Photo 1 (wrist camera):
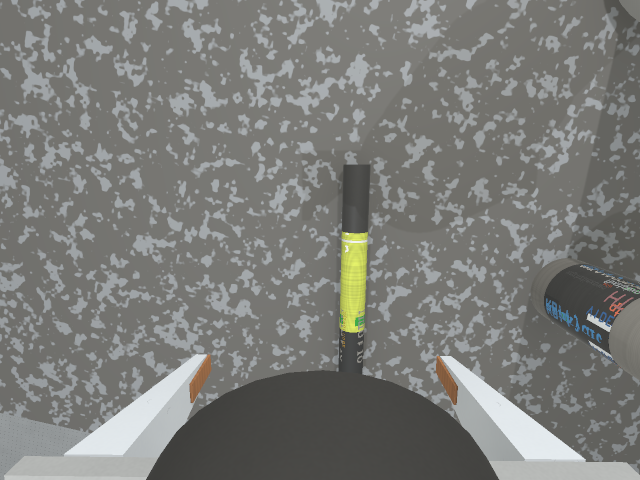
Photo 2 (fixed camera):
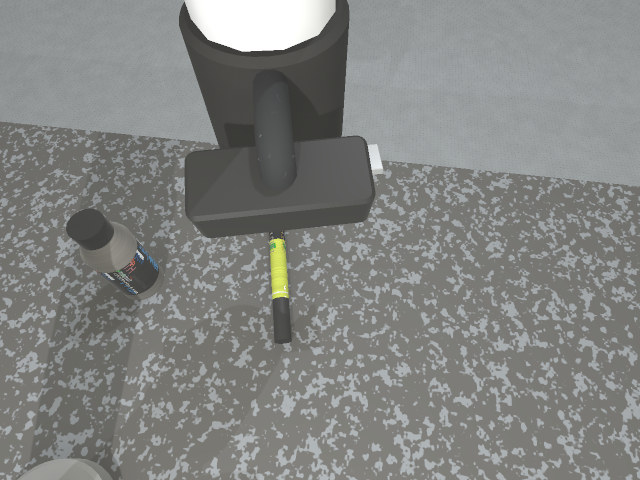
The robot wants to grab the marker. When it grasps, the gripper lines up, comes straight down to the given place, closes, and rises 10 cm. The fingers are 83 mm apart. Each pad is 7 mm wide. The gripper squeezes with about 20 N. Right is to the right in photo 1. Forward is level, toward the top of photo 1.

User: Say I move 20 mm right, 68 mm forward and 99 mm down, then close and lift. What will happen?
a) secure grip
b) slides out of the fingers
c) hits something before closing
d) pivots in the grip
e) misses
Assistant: a
